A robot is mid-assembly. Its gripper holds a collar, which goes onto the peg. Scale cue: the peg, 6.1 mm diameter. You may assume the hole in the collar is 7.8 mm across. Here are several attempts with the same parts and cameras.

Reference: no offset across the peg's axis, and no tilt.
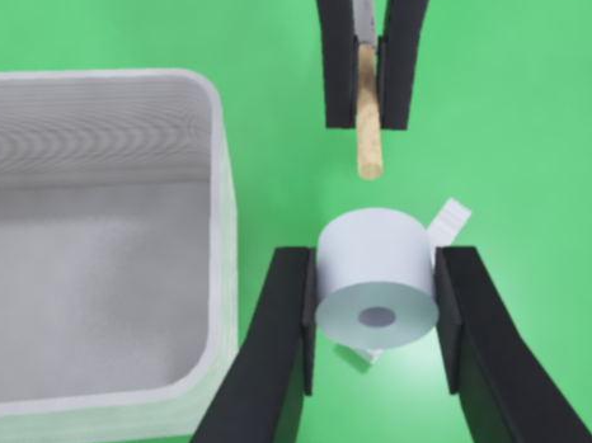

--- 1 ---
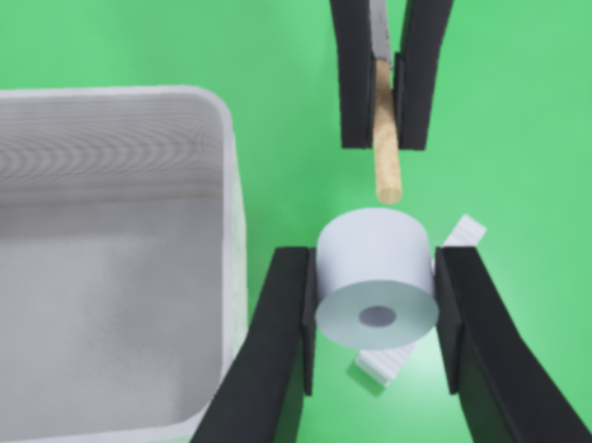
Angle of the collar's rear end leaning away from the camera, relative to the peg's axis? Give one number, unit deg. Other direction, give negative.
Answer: -0.9
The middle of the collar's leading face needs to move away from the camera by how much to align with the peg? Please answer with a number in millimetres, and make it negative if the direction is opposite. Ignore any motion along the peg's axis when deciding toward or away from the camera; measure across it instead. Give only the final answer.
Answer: 0.6
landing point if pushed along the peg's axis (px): (370, 194)

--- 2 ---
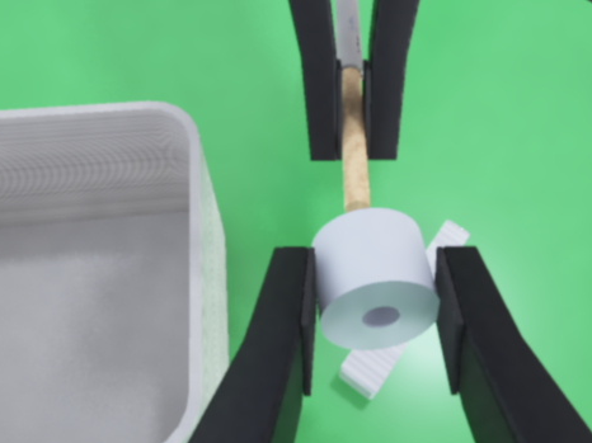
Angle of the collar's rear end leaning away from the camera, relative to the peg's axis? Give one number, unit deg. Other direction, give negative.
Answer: 0.6
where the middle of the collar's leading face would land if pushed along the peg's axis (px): (363, 209)

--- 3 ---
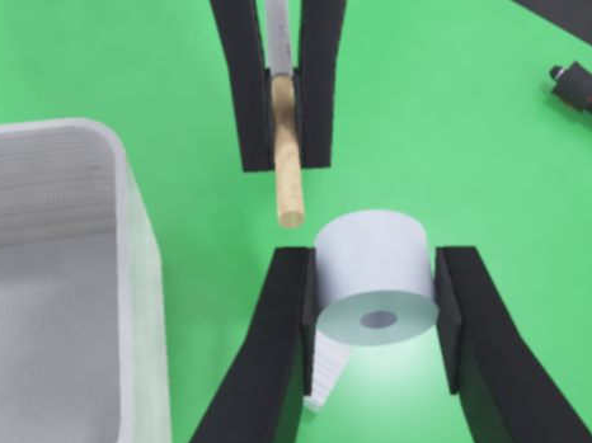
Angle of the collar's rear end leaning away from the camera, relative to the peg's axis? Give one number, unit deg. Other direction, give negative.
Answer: 6.6
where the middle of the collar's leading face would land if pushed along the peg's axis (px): (364, 211)
